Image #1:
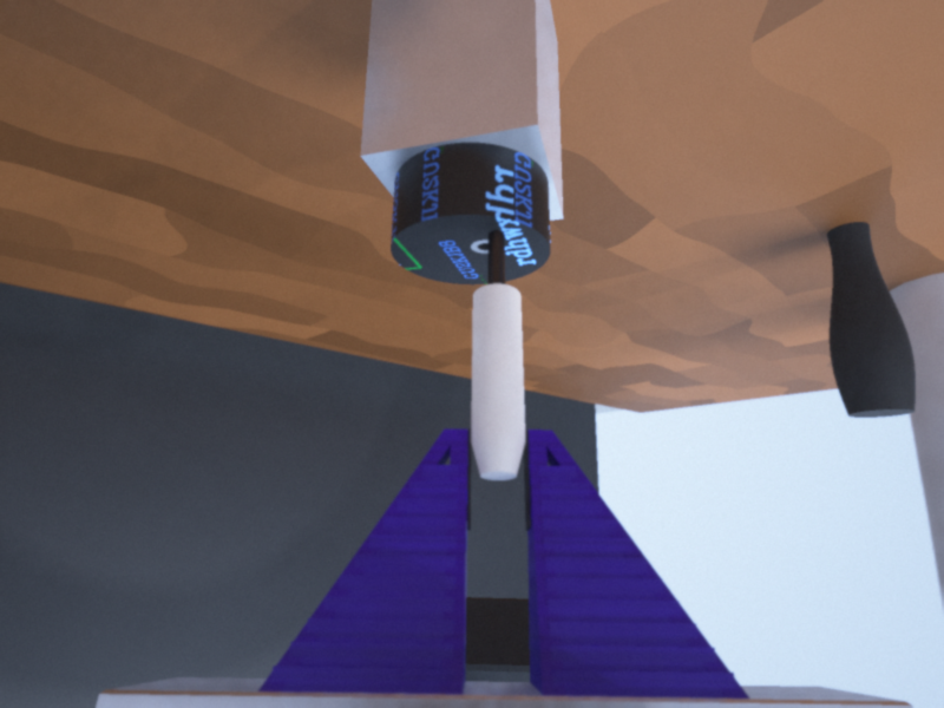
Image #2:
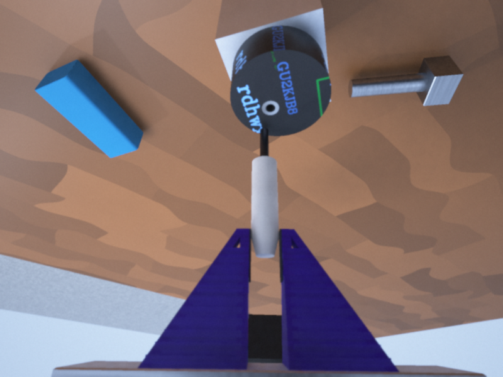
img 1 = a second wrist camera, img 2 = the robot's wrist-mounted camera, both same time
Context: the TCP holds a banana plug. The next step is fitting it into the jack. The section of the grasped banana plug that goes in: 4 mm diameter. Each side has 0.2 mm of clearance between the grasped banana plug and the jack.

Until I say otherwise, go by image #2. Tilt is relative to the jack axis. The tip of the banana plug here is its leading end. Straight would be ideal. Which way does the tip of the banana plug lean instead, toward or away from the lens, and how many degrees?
Toward the lens, 11°
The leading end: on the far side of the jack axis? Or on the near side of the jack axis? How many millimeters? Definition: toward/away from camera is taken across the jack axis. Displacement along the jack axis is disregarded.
far side, 10.5 mm
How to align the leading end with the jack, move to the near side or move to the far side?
near side
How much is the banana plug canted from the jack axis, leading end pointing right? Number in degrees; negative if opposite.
+1
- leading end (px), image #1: (496, 233)
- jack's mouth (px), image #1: (485, 246)
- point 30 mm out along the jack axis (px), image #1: (484, 358)
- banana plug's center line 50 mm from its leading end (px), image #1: (498, 432)
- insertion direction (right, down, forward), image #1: [0.01, -0.97, 0.26]
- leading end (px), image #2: (264, 129)
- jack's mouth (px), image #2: (270, 108)
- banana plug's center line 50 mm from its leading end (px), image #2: (265, 233)
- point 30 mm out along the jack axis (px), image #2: (272, 158)
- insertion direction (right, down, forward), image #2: [0.01, -0.79, 0.61]
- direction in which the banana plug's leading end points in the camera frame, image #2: [0.01, -0.90, 0.44]
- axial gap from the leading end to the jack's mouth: 1.7 mm
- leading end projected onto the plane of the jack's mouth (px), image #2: (264, 126)
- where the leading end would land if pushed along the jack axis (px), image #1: (496, 226)
